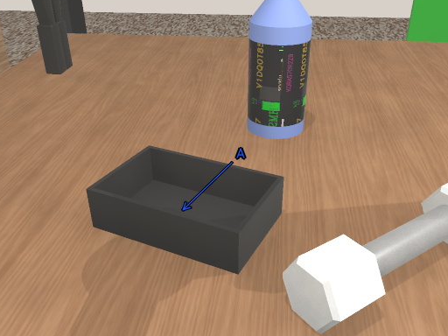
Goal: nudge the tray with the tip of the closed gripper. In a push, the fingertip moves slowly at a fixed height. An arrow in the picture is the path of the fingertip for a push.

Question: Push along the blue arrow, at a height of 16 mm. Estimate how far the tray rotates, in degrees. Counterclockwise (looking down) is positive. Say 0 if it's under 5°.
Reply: 0
